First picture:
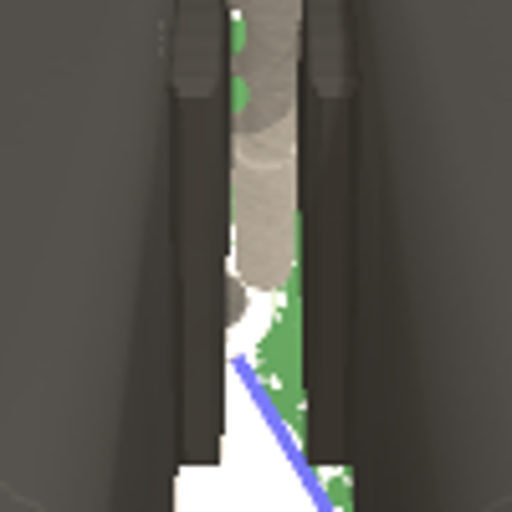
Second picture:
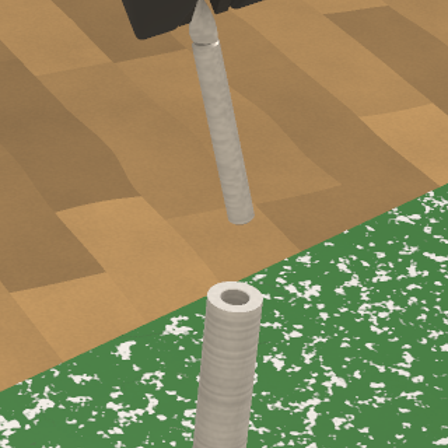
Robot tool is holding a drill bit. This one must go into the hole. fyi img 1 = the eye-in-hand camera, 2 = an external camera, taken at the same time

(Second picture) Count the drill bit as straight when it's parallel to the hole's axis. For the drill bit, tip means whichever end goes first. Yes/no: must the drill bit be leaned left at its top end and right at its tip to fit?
no
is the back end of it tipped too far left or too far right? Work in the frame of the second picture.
left
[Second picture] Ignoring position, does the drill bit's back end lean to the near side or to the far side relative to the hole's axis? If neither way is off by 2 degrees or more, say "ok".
near side
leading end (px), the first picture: (264, 264)
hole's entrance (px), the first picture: (219, 299)
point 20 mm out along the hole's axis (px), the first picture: (300, 242)
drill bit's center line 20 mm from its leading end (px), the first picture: (264, 174)
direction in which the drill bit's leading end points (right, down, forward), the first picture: [0.00, 0.44, 0.90]
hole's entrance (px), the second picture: (235, 296)
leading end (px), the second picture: (241, 218)
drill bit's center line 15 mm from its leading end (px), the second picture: (221, 122)
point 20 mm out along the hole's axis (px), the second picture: (248, 168)
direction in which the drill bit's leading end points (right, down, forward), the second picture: [0.21, 0.83, 0.52]
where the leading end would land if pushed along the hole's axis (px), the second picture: (233, 296)
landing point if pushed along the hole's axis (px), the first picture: (217, 297)
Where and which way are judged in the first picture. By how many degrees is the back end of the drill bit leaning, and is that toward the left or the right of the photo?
15°, toward the left.
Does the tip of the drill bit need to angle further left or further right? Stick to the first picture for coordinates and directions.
Further left
